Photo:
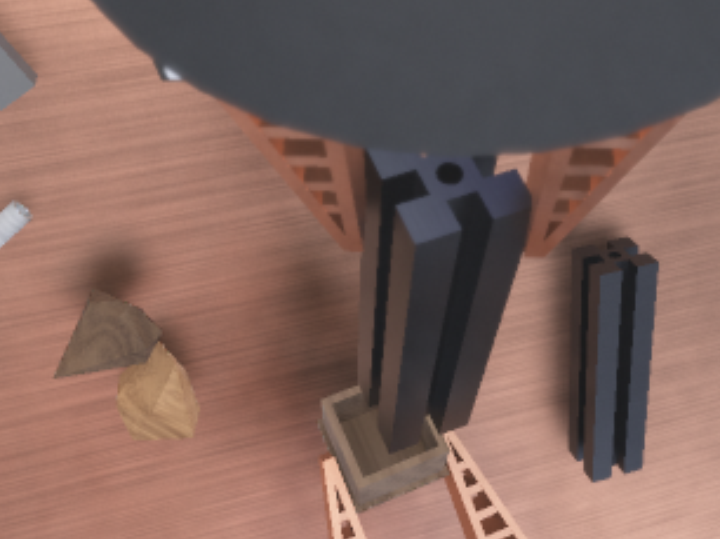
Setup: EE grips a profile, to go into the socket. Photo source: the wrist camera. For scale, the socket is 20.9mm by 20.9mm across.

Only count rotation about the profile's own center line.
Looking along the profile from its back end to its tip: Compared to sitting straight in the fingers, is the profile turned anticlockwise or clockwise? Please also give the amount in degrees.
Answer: anticlockwise, 26°
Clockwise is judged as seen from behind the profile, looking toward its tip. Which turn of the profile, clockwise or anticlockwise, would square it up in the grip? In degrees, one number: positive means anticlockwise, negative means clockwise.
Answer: -26
